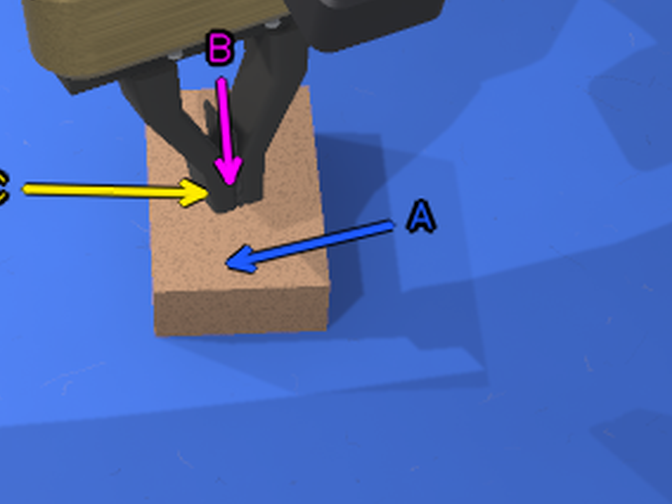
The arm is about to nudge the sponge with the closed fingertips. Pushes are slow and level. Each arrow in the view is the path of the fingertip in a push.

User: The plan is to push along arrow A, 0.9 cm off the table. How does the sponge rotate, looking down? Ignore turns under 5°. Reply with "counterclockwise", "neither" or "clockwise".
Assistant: clockwise
